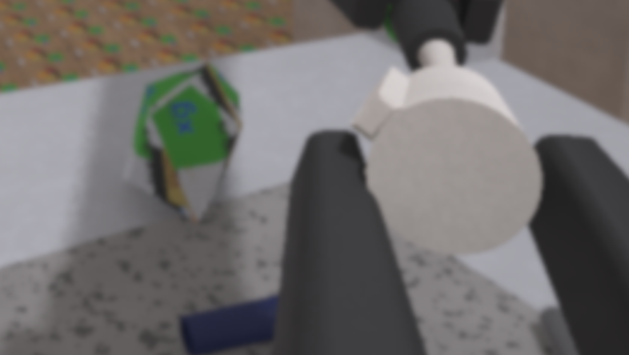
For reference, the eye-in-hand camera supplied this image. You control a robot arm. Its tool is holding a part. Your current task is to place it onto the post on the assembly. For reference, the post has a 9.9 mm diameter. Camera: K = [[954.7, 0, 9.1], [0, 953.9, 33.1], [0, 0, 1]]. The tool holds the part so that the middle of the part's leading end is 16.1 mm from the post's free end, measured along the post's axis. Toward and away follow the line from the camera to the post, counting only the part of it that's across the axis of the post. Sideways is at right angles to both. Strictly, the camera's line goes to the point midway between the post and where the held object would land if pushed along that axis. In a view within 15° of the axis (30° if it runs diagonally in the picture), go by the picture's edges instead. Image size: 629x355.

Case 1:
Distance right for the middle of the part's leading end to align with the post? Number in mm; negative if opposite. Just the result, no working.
1.8
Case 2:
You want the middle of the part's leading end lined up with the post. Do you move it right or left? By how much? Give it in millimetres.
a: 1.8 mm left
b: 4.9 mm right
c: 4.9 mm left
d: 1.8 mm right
d
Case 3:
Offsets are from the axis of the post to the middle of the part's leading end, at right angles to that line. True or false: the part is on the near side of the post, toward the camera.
True
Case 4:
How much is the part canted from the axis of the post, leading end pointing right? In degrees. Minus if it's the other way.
1
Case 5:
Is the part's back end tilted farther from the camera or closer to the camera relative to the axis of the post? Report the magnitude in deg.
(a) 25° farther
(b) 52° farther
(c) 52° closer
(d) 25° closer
d
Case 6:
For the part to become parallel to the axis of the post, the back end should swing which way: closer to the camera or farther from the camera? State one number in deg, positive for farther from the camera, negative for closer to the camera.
25
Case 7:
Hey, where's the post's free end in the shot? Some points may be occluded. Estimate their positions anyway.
[446, 82]
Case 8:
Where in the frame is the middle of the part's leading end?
[445, 119]
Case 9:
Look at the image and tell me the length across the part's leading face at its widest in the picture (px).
120 px
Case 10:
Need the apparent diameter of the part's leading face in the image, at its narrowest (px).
107 px
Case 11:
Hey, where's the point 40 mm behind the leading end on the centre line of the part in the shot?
[450, 171]
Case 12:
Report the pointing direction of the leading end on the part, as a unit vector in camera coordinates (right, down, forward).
[0.40, -0.04, 0.91]
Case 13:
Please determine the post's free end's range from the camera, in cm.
15.3 cm
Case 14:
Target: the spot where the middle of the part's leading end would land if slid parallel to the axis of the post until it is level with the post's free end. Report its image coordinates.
[425, 62]
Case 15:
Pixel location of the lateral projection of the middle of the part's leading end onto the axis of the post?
[468, 140]
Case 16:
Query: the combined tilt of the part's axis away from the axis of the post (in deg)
25°
